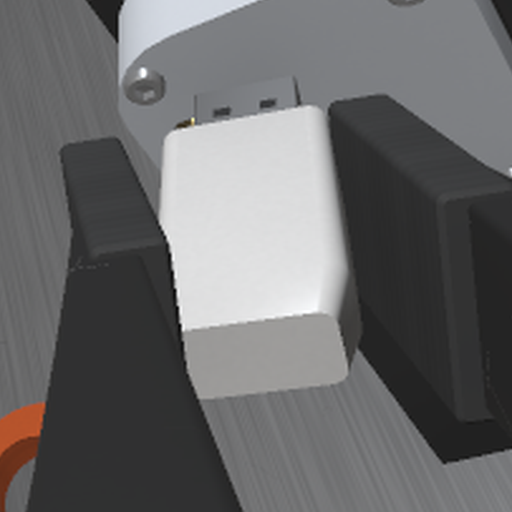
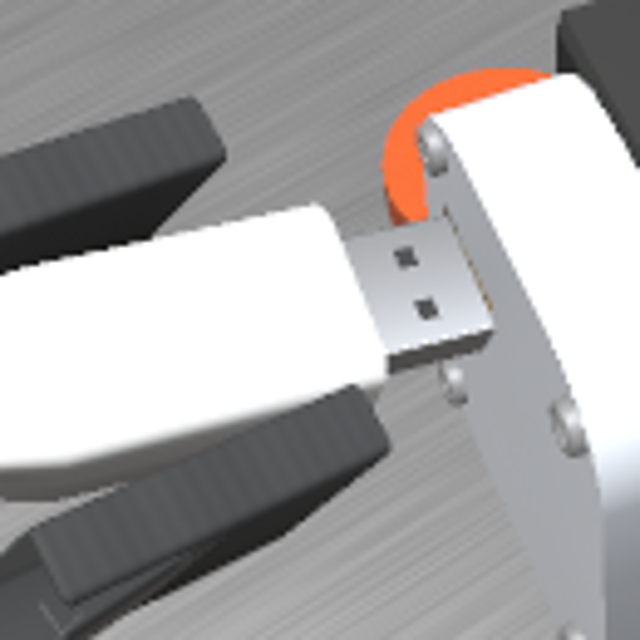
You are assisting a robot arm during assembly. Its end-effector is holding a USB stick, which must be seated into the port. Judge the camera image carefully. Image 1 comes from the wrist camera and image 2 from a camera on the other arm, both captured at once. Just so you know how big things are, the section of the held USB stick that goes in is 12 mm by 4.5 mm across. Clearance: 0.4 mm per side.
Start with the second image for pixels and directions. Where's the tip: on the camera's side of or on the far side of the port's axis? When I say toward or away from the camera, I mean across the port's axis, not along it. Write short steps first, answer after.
The second image: tip at (466, 281), port at (468, 268)
The first image: tip at (247, 99), port at (229, 121)
Let g be the gap along the axis, d the offset away from the second image's camera, and s the offset downward in the second image
s ≈ 1.1 mm
In the second image it looks 0.5 mm out along the axis: 0.98 g + 0.18 d = 0.5
In the first image it looks -2.4 mm out along the axis: 0.71 g + 0.69 d + 0.17 s = -2.4
Solving: g = 1.5 mm, d = -5.3 mm
So: Camera's side
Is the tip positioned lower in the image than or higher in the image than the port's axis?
Lower
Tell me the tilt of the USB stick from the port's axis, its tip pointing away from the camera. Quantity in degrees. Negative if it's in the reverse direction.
+13
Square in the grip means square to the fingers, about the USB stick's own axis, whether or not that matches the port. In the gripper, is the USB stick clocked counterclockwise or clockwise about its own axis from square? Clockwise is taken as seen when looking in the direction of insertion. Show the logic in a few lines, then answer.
Across its tip, its midline runs from (442, 225) to (491, 339)
Square in the fingers, that would run from (445, 220) to (488, 343)
So it's rolled about 9° counterclockwise
So: Counterclockwise
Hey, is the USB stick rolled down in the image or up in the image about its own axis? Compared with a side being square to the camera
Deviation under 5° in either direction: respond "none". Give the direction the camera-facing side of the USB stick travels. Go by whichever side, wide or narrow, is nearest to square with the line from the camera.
Up
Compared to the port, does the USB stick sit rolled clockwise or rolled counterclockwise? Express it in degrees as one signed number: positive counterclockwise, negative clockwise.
-14
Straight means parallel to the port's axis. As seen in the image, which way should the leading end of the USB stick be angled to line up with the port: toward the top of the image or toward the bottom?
top
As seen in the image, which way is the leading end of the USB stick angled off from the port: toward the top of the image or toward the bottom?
bottom
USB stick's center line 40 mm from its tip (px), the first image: (257, 309)
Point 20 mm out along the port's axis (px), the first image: (239, 245)
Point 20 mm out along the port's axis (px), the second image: (262, 338)
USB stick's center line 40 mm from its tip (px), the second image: (37, 384)
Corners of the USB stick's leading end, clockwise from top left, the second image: (449, 212), (498, 328), (484, 351), (436, 237)
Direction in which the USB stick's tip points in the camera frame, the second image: [0.88, -0.16, 0.44]
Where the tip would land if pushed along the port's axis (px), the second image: (482, 276)
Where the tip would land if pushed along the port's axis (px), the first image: (246, 91)
